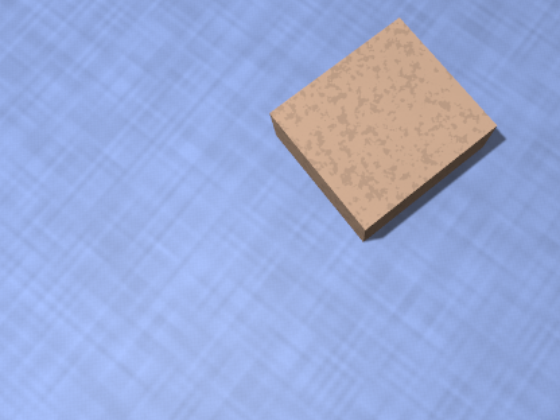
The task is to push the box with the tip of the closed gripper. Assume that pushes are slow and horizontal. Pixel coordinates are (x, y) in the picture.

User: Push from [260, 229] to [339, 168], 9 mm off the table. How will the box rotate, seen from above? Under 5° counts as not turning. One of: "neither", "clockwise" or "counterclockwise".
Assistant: neither
